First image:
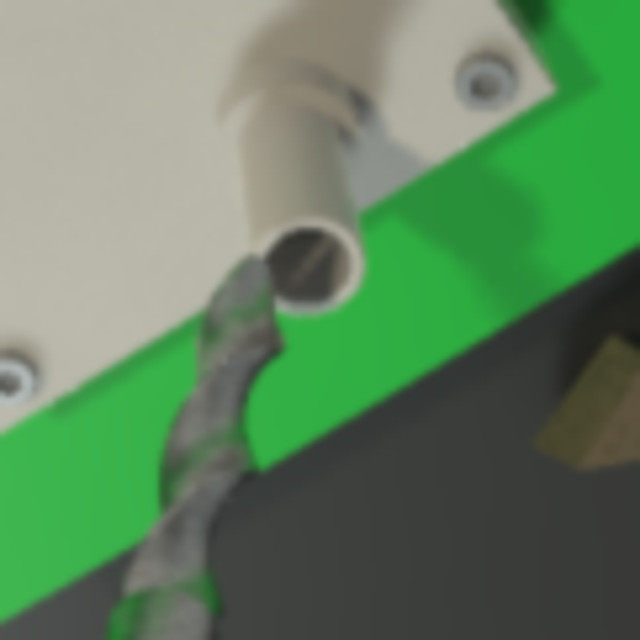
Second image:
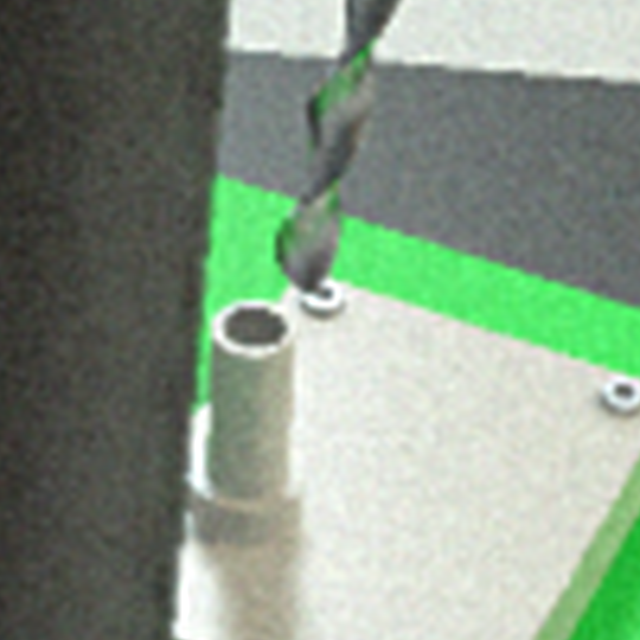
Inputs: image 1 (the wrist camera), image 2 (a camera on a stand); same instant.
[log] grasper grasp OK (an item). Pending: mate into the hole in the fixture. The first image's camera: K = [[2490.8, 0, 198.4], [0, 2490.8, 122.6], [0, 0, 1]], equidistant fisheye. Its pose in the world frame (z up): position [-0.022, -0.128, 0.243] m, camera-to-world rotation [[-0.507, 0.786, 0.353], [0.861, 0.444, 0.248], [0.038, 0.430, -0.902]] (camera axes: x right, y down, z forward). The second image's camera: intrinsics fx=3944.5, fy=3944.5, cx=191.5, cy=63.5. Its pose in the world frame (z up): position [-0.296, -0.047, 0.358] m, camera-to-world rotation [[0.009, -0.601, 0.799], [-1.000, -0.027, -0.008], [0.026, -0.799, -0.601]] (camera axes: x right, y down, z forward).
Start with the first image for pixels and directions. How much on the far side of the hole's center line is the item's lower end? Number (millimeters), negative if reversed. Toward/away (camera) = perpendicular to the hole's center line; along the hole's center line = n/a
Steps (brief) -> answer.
The first image: leading end at (255, 292), hole at (307, 266)
The second image: leading end at (298, 277), hole at (254, 327)
Let g be the gap along the axis, d the offset away from the first image's camera, and s the offset to the right in the first image
s ≈ -4.9 mm
In the first image it looks 1.5 mm out along the axis: 0.49 g + 0.87 d + 0.02 s = 1.5
In the second image it looks 6.2 mm out along the axis: 0.76 g + 0.5 d - 0.42 s = 6.2
Solving: g = 6.7 mm, d = -2.0 mm
Answer: -2.0
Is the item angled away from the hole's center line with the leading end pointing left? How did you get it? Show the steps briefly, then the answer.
Leading end at (255, 292)
30 mm back along its center line: (204, 480)
If it were straight, that would be at (278, 486)
The difference has a component of 71.8 px left
At about 13.2 px/mm, that's 71.8 / 13.2 = 5.4 mm
Its rear end leans asin(5.4 / 30) = 10° that way, so its leading end points right
Answer: No
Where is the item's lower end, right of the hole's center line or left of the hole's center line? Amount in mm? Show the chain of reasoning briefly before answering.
Leading end at (255, 292), hole at (307, 266)
Gap along the axis ≈ 6.7 mm
Pushed straight in, it lands at (250, 255)
Its miss has a component of 54.7 px left
Scale that way ≈ 11.27 px/mm
Offset = 54.7 / 11.27 = 4.9 mm
Answer: Left, 4.9 mm
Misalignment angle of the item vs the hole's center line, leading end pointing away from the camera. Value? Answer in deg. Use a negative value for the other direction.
2
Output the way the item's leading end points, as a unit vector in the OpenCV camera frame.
[0.15, -0.42, 0.90]
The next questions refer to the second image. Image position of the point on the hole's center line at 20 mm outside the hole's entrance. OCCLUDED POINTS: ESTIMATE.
(260, 197)
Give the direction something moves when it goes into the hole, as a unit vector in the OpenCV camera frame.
[-0.03, 0.80, 0.60]
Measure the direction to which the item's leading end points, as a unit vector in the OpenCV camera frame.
[-0.19, 0.83, 0.52]
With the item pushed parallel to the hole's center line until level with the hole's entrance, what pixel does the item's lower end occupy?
(295, 320)
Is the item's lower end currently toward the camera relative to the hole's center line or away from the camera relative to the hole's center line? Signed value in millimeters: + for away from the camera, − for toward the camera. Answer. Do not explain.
1.7
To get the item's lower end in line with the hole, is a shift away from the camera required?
No
